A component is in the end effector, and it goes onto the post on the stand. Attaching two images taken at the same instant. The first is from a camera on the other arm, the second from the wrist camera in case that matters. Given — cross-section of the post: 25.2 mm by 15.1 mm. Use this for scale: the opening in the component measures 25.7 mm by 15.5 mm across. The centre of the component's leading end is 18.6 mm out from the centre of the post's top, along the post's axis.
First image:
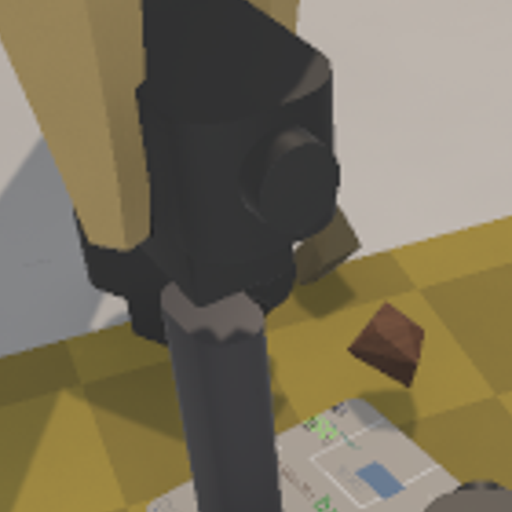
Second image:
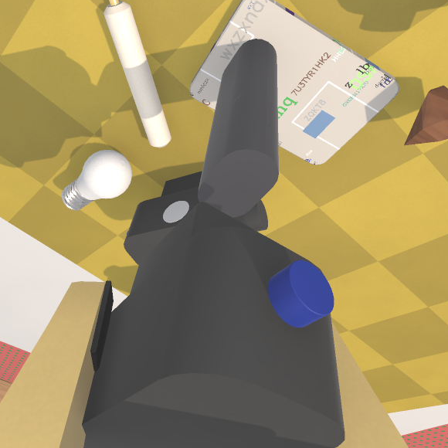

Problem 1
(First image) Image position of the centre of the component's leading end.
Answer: (207, 248)
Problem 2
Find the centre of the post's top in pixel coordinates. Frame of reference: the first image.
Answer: (211, 307)
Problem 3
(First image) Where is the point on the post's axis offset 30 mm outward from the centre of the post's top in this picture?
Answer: (191, 166)
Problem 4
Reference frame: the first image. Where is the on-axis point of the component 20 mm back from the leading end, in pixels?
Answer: (193, 143)
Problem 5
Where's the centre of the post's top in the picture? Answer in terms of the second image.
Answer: (236, 186)
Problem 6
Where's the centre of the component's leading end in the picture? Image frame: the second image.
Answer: (202, 254)
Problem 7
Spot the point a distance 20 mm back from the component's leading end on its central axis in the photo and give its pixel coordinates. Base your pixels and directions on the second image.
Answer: (188, 336)
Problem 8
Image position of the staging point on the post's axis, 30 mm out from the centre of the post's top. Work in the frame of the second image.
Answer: (225, 286)
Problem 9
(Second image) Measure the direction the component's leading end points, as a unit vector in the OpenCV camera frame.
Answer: [0.17, -0.64, 0.75]
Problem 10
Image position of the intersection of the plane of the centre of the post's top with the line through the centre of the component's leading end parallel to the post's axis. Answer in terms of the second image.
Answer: (211, 198)
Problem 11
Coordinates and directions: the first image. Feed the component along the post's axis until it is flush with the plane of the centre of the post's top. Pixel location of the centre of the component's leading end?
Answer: (219, 333)
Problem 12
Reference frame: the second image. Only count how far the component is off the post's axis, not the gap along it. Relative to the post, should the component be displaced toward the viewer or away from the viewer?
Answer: Toward the viewer
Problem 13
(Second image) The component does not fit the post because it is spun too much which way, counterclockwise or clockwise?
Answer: clockwise
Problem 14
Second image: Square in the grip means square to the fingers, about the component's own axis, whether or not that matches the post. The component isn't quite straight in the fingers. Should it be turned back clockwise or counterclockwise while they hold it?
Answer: It should be turned back counterclockwise, 30 degrees.
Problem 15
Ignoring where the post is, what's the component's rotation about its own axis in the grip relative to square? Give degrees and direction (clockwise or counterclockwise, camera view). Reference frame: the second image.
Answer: 30° clockwise
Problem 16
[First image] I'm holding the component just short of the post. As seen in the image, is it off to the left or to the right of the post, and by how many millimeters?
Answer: To the right, 0.8 mm
